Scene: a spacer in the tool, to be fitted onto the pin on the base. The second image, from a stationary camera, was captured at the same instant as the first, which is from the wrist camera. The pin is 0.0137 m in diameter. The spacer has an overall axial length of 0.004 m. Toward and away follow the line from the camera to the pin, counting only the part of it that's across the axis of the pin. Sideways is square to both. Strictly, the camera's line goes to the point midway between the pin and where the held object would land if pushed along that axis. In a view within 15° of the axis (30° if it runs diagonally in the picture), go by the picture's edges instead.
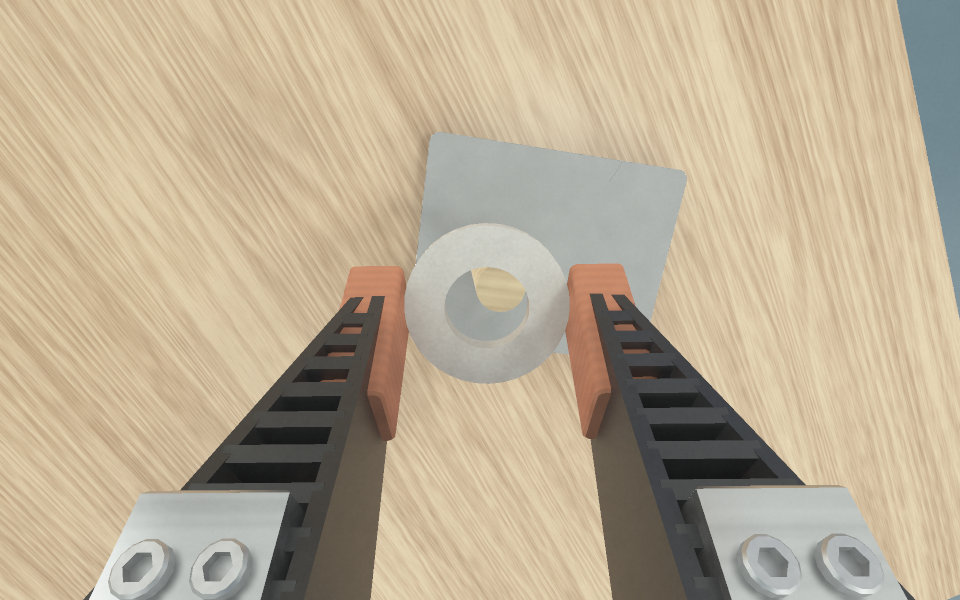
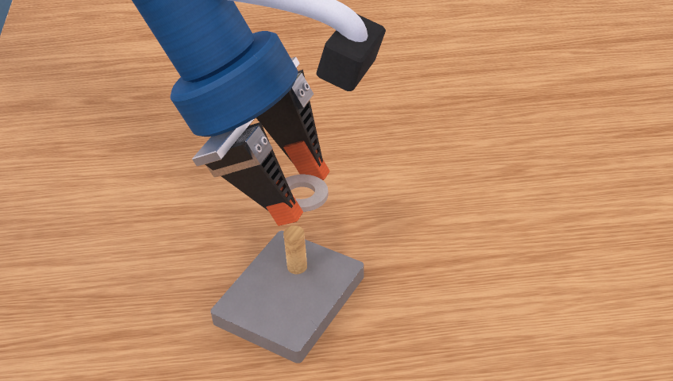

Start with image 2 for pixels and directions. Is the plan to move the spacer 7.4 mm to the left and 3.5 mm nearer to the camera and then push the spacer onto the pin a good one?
Not yet. Swing the spacer's back end 2 degrees to the left and 4 degrees nearer to the camera, pivoting on its leading end. Then make that move, and push it straight on.
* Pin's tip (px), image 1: (500, 288)
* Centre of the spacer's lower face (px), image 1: (486, 302)
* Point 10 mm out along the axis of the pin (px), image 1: (505, 298)
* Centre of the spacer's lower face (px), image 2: (301, 195)
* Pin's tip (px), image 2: (293, 232)
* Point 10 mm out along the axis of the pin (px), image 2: (292, 222)
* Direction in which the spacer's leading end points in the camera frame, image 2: [0.01, 0.78, 0.63]
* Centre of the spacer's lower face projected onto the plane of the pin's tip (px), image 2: (304, 228)
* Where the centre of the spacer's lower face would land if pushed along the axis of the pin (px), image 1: (477, 271)
